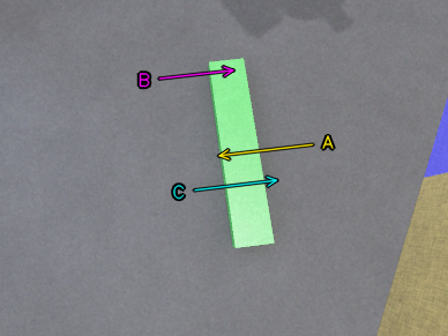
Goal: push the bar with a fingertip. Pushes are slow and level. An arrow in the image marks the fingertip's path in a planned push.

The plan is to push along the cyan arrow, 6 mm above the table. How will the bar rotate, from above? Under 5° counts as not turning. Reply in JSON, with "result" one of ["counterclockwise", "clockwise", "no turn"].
{"result": "counterclockwise"}
